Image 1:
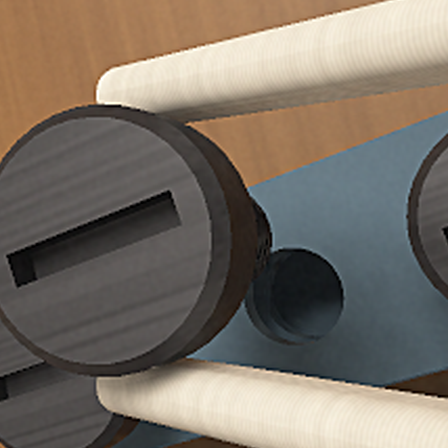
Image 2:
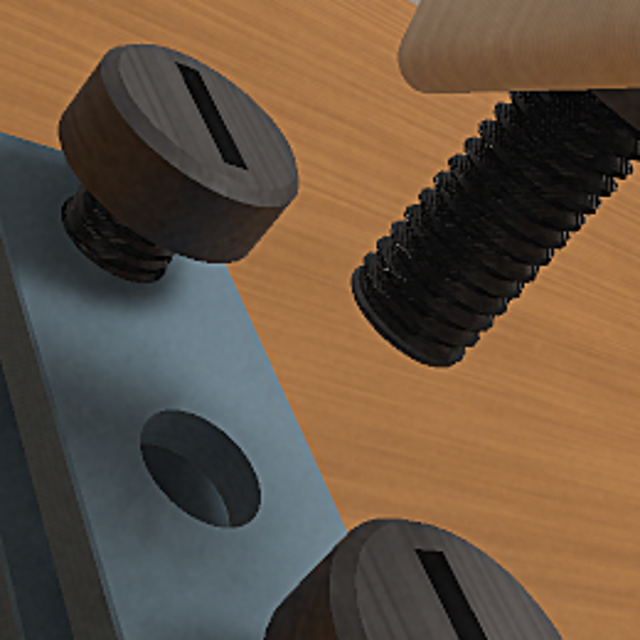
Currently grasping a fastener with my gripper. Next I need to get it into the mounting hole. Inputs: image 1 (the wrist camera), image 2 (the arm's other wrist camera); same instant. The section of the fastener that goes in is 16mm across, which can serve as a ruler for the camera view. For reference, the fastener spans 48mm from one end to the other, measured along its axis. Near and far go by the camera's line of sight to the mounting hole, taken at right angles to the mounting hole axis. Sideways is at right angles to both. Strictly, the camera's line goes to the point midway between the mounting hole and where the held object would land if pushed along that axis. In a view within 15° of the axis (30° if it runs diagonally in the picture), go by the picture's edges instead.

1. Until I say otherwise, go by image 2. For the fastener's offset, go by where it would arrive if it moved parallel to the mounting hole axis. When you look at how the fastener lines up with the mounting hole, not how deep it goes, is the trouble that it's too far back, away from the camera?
Yes

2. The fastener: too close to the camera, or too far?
Too far

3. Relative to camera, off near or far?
Far

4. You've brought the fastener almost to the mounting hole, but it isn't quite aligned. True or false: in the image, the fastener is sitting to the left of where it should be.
False

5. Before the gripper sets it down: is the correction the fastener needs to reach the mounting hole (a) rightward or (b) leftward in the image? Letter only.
b

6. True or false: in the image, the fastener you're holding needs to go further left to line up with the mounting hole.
True
